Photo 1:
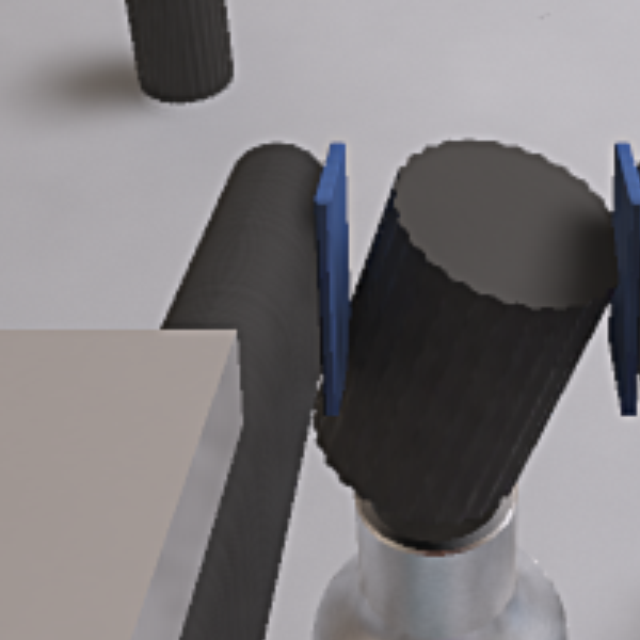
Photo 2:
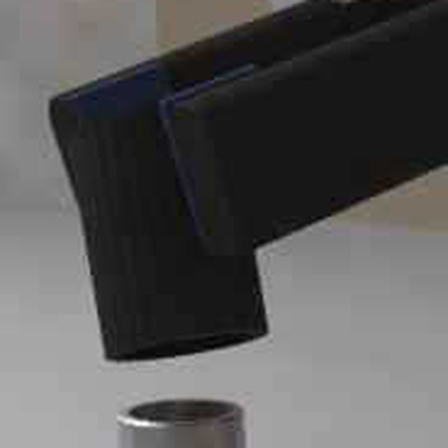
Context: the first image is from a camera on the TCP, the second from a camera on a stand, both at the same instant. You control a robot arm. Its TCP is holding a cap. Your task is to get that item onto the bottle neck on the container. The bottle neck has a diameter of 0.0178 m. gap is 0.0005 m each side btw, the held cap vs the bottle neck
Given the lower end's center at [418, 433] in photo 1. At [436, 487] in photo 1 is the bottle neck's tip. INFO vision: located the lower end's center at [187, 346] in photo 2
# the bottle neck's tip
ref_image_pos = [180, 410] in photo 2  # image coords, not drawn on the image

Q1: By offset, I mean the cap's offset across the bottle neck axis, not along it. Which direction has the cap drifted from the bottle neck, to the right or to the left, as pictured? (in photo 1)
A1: It has drifted to the left.
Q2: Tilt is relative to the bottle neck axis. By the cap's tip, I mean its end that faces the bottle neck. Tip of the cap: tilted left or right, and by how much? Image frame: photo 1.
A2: Left by 18°
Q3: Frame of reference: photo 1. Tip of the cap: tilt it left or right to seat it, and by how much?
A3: Right by 18°
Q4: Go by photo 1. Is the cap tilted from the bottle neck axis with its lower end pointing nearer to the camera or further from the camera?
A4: Further
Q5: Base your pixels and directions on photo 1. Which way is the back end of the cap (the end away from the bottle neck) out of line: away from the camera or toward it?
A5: Toward it
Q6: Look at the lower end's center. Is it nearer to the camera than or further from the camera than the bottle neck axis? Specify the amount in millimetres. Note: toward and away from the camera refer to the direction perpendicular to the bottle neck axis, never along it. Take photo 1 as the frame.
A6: 1 mm nearer
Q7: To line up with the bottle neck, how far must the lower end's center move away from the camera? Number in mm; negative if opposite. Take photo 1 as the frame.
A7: 1
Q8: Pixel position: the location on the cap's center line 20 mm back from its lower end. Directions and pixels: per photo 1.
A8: [477, 298]
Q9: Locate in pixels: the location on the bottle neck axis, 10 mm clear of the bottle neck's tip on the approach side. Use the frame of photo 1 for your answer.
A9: [434, 423]
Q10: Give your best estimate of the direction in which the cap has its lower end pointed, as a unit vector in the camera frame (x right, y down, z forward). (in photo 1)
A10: [-0.31, 0.75, 0.58]
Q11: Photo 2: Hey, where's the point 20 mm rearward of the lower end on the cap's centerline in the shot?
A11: [162, 202]
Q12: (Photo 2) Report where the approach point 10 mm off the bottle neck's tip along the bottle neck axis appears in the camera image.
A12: [177, 339]
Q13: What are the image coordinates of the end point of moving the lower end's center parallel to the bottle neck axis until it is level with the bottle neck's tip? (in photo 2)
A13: [190, 412]
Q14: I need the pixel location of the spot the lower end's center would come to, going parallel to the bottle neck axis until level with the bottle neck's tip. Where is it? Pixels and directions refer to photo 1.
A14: [420, 491]
